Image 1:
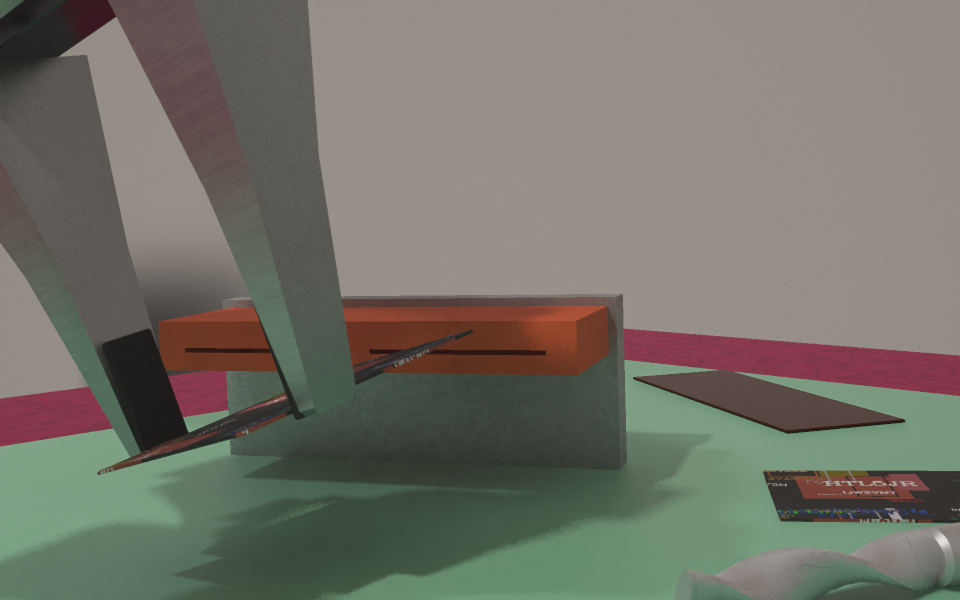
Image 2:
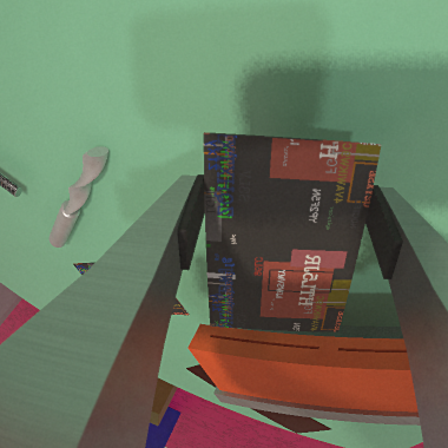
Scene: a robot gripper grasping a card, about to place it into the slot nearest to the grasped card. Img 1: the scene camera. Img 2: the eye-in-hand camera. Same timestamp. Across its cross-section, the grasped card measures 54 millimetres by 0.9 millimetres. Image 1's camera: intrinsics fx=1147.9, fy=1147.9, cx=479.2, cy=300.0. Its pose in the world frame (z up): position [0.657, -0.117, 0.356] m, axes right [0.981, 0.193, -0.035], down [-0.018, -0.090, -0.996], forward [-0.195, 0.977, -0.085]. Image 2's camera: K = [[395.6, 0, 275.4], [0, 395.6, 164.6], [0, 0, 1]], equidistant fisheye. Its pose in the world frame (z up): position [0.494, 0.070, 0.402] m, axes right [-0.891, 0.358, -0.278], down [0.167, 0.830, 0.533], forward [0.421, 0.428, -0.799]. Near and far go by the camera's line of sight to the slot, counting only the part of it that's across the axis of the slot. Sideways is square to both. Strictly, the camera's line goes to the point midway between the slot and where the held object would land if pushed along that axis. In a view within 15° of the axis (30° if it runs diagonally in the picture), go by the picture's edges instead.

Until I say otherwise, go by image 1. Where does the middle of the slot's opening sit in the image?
(455, 352)
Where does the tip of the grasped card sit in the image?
(401, 352)
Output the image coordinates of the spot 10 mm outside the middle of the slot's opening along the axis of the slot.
(444, 357)
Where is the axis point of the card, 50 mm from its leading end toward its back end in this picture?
(277, 406)
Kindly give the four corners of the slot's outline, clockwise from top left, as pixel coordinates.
(371, 349), (543, 350), (543, 355), (372, 354)
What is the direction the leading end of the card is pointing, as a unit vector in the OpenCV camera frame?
[0.56, -0.23, 0.80]
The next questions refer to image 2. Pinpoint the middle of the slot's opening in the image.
(261, 342)
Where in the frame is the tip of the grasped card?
(274, 329)
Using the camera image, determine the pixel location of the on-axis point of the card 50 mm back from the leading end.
(284, 235)
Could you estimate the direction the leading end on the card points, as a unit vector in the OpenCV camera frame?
[-0.07, 0.89, 0.44]
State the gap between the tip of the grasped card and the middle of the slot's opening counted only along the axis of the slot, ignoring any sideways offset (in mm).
14.8 mm
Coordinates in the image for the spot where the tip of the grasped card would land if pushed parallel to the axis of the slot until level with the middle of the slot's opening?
(283, 348)
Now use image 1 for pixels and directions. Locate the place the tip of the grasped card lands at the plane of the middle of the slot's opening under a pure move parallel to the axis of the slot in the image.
(419, 345)
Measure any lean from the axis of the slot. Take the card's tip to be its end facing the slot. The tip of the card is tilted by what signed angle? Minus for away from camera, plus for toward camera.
+18.7°
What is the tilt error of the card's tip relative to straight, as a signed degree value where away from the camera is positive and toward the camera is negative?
-18.7°
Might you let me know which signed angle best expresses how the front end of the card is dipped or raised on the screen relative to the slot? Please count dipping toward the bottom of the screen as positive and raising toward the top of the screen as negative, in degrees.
-2.0°
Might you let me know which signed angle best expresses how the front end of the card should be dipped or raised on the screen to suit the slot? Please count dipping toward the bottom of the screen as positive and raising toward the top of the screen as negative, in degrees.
+2.0°
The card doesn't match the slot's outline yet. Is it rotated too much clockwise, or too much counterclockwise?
It's rotated too much counterclockwise.
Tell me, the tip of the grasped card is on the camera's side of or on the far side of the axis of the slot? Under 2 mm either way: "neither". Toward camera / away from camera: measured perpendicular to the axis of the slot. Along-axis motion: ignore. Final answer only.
far side
